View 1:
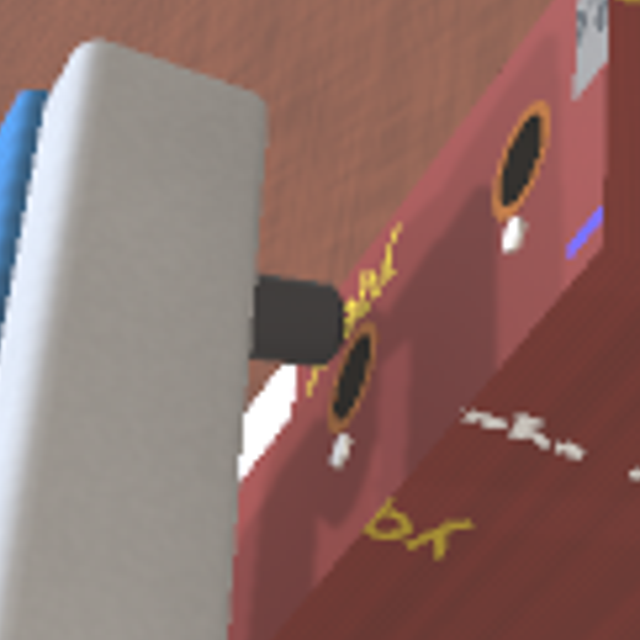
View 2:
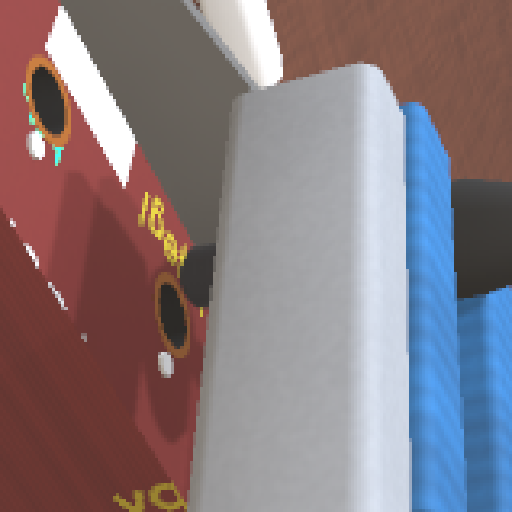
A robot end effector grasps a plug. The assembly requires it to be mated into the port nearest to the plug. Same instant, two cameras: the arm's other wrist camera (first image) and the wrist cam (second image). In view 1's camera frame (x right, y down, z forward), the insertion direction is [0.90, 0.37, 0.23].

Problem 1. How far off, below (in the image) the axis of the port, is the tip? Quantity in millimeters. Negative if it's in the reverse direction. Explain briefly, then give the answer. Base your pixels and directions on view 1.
Tip at (335, 327), port at (352, 377)
Gap along the axis ≈ 1.5 mm
Pushed straight in, it lands at (355, 334)
Its miss has a component of 41.9 px toward the top of the picture
Scale that way ≈ 15.71 px/mm
Offset = 41.9 / 15.71 = 2.7 mm
=> -2.7
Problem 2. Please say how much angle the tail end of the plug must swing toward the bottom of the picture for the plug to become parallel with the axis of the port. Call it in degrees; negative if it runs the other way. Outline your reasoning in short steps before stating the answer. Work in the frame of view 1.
Tip at (335, 327)
10 mm back along its center line: (192, 307)
If it were straight, that would be at (196, 278)
The difference has a component of 29.4 px toward the bottom of the picture
At about 15.87 px/mm, that's 29.4 / 15.87 = 1.9 mm
Its tail end leans asin(1.9 / 10) = 11° that way, so its tip points toward the top of the picture
=> -11
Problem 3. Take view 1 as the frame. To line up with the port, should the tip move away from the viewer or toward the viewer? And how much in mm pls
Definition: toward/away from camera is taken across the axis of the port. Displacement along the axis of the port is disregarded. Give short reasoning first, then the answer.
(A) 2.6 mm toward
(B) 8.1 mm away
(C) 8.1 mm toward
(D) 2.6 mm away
View 1: tip at (335, 327), port at (352, 377)
View 2: tip at (191, 278), port at (172, 315)
Let g be the gap along the axis, d the offset away from view 1's camera, and s the offset downward in view 1
s ≈ -2.7 mm
In view 1 it looks 2.1 mm out along the axis: 0.96 g + 0.28 d = 2.1
In view 2 it looks -2.7 mm across the axis (down is positive): -1.0 d + 0.04 s = -2.7
Solving: g = 1.4 mm, d = 2.6 mm
=> A
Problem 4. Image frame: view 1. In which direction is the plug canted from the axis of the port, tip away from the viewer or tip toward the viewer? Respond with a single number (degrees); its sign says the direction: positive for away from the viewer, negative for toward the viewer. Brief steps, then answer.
If it were straight, the plug would be seen about 74° from end-on
It's seen about 69° from end-on
Its tail end leans 74 - 69 = 5° toward the viewer, so its tip points away from the viewer
=> 5
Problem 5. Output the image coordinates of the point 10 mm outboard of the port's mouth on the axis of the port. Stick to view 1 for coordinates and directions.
(210, 328)
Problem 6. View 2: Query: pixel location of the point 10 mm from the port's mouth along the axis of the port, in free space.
(280, 287)
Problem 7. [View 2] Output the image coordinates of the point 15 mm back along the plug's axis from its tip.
(344, 255)
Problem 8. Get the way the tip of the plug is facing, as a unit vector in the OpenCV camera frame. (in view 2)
[-0.91, 0.22, 0.36]
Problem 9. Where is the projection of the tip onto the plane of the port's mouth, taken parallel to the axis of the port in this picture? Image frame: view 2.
(176, 282)
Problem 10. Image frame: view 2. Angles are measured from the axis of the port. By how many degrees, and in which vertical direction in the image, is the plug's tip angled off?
6° up
